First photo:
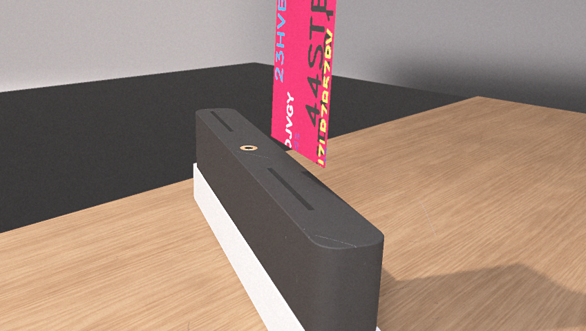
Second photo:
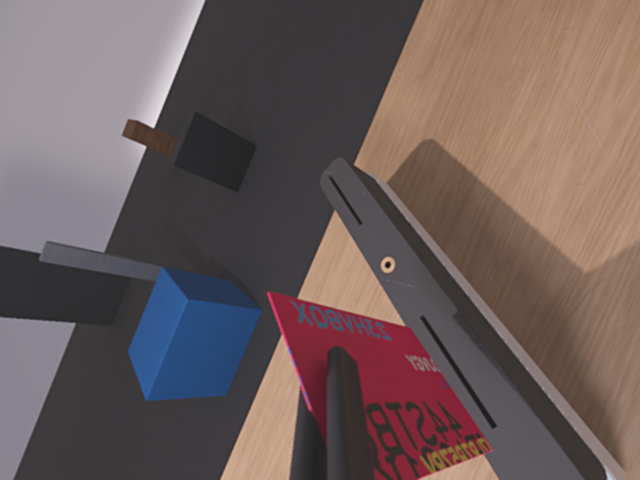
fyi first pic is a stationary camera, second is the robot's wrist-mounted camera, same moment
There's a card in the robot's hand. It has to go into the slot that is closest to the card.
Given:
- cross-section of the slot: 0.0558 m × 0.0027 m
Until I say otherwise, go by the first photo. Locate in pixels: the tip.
(295, 150)

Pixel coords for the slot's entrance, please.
(288, 187)

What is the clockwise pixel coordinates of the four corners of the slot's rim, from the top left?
(266, 168), (271, 167), (315, 209), (308, 210)

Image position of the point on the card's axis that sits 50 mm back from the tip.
(302, 30)

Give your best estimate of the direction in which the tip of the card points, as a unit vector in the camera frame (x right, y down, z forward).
[-0.05, 0.96, 0.27]

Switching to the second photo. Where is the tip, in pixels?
(446, 381)

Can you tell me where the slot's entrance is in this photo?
(454, 365)

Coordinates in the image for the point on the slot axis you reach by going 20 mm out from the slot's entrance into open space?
(435, 365)

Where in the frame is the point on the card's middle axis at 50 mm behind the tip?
(380, 378)

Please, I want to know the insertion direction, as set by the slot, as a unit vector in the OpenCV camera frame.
[0.68, 0.26, 0.68]

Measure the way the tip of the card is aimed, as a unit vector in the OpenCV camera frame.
[0.67, 0.30, 0.67]

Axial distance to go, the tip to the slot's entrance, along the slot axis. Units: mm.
19.0 mm

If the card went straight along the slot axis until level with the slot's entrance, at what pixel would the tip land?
(463, 380)

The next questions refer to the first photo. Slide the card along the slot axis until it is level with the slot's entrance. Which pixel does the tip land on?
(294, 192)

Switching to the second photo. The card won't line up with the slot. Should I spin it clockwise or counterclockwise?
Spin it 3° clockwise.

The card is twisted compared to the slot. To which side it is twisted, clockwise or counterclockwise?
Counterclockwise

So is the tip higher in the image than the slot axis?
No

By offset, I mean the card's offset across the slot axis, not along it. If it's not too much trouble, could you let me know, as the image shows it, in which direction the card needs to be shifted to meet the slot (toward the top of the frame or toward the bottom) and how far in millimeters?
Toward the top of the frame, 6.3 mm

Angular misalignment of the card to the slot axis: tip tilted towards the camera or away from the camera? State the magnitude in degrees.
Away, 1°

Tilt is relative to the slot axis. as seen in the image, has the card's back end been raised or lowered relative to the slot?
it's been raised.

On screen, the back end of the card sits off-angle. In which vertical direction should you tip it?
Down

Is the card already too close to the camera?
Yes
